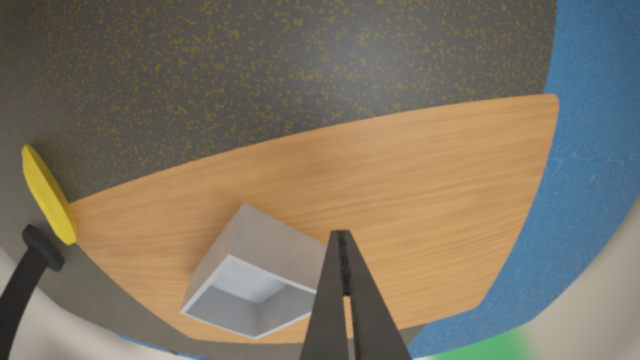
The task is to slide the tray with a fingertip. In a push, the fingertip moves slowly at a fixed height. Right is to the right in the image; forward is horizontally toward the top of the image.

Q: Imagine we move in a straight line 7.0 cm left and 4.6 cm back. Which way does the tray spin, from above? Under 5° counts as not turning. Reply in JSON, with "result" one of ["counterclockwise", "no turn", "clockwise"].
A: {"result": "counterclockwise"}
